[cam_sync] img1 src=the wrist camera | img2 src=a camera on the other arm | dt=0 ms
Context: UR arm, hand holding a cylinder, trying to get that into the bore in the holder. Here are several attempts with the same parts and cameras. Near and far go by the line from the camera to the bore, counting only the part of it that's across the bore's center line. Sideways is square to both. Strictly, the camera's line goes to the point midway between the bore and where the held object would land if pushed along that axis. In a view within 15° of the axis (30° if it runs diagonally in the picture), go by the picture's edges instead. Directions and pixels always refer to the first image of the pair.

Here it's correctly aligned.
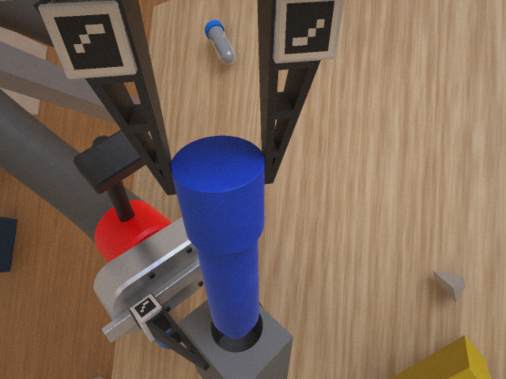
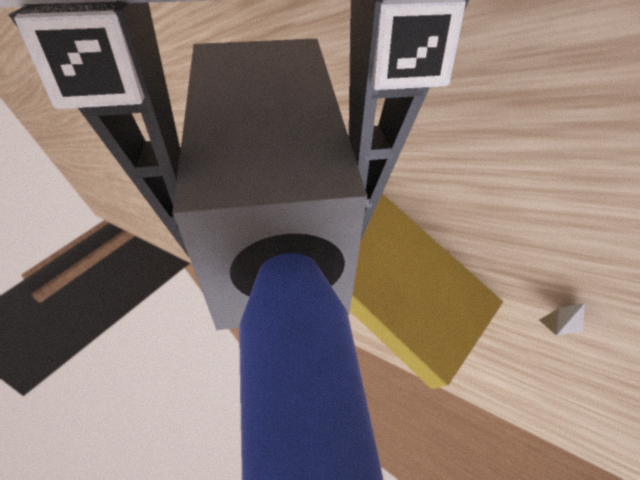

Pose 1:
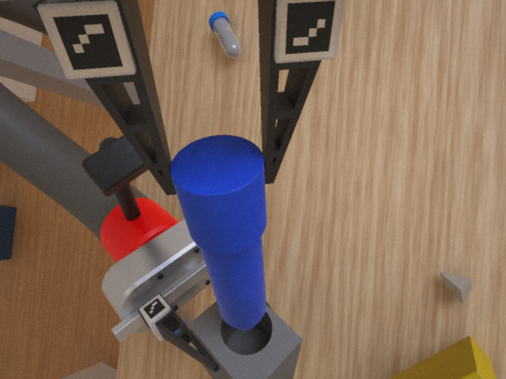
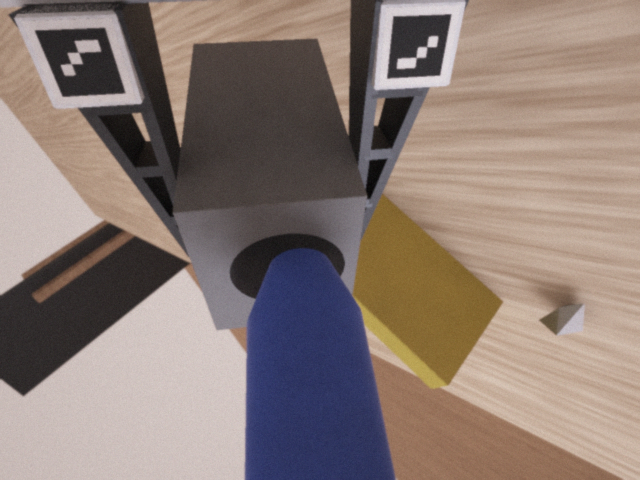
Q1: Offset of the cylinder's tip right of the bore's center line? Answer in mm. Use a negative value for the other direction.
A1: 0
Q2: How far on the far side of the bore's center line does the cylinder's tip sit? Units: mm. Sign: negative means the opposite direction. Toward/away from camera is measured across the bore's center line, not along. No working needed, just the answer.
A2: 6
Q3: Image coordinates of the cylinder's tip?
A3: (245, 317)

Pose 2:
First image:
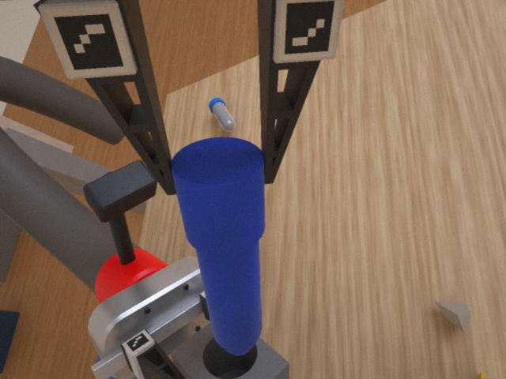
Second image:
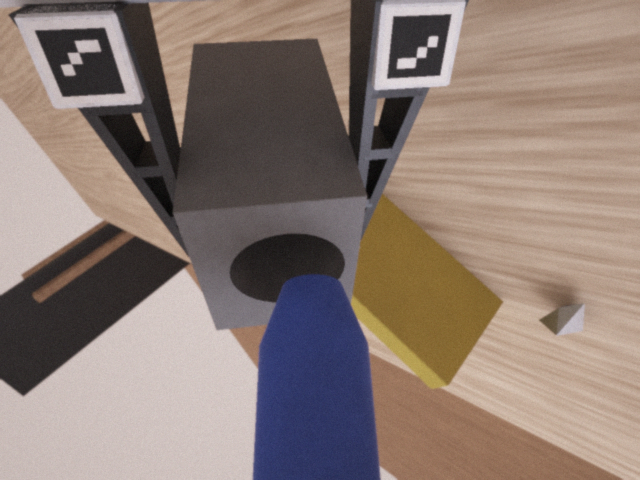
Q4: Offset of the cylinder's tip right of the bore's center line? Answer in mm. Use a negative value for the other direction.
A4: 6
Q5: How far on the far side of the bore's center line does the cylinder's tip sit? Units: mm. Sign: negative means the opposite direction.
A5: 2
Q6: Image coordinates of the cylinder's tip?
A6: (239, 341)

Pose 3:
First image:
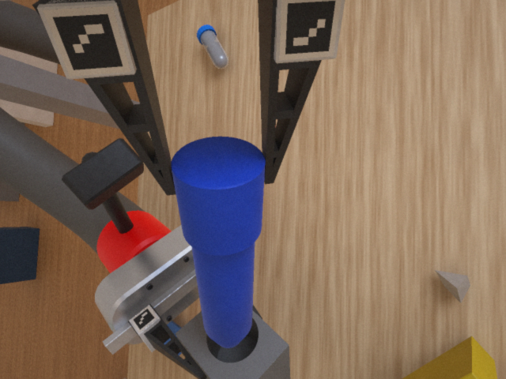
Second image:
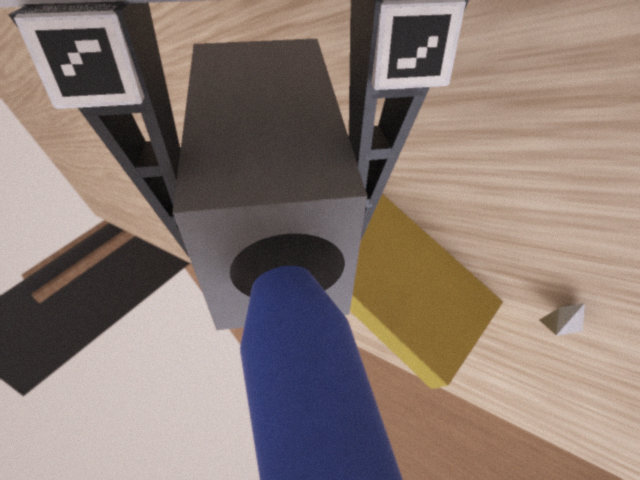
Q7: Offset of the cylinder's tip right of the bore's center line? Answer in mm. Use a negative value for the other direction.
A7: -2
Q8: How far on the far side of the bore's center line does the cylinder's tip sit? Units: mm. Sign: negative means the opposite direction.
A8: -1
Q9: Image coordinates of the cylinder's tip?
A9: (228, 334)

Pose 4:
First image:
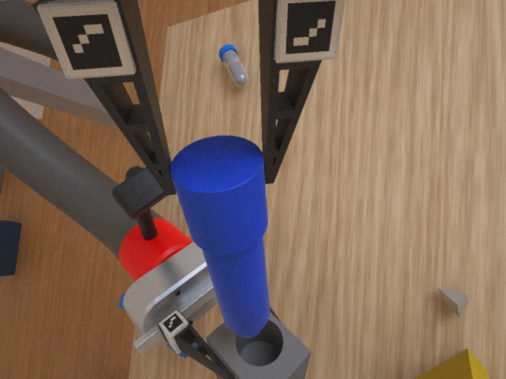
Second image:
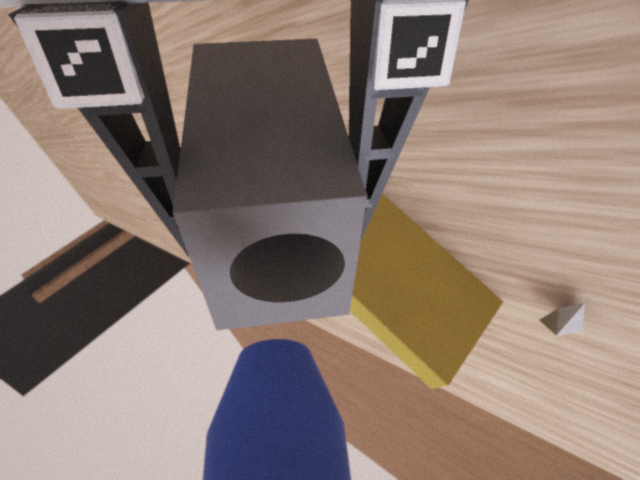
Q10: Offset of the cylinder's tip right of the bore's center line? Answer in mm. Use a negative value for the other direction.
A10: -7
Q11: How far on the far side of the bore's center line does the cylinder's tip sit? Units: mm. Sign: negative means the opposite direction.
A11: -1
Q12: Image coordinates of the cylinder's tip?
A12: (248, 324)

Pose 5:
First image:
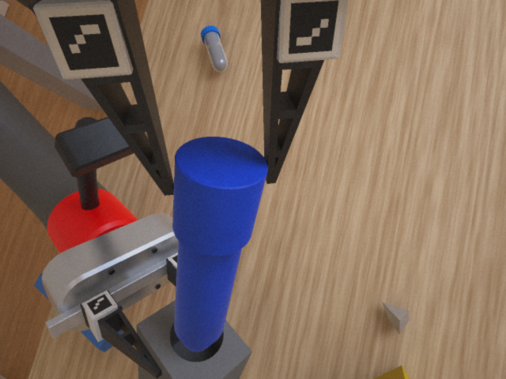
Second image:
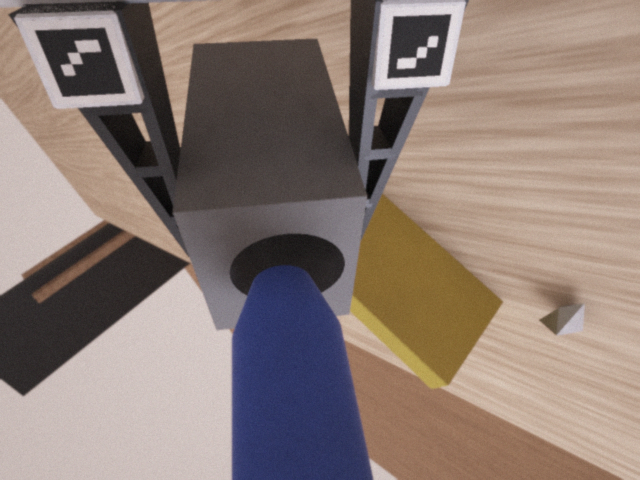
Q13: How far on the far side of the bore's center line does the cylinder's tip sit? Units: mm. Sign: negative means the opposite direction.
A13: -3
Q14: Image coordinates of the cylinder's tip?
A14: (197, 337)
